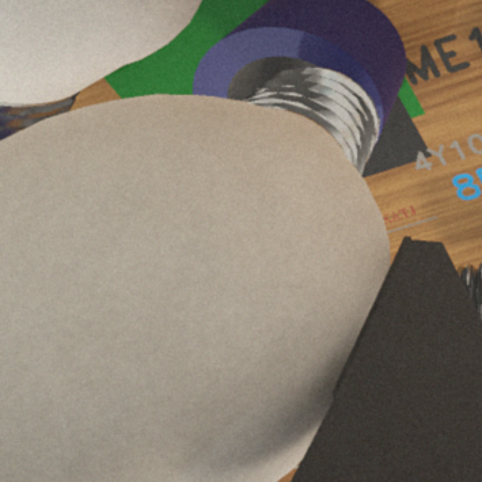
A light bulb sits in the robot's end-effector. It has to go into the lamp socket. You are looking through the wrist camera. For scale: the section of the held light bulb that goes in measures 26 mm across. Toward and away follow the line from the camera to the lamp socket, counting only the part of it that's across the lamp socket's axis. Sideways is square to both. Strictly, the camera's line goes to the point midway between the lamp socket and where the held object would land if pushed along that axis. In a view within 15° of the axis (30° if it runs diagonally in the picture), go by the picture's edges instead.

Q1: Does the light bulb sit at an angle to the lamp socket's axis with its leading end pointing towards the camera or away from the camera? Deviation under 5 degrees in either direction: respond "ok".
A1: Away
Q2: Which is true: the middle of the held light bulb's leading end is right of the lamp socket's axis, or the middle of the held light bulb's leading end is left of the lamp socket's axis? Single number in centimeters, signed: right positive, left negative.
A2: +0.6
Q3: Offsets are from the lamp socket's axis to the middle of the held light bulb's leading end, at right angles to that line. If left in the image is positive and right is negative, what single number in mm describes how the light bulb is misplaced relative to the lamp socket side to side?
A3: -6 mm
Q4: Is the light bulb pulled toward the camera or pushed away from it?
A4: pulled
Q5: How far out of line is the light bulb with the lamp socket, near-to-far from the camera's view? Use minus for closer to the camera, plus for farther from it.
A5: -9 mm
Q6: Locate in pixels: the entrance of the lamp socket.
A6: [291, 108]
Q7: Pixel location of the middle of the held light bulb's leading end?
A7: [317, 121]
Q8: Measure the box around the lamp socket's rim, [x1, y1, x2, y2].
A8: [227, 56, 352, 155]
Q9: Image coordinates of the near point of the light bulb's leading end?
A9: [348, 79]
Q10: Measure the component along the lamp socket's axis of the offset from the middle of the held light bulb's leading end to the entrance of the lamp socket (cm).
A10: 1.1
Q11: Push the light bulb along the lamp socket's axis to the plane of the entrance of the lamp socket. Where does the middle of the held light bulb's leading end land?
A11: [334, 95]
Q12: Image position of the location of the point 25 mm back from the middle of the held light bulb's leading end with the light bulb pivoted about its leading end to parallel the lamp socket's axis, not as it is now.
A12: [269, 197]
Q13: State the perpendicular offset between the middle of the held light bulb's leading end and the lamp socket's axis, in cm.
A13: 1.1
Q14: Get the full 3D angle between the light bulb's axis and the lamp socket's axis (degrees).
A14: 10.3
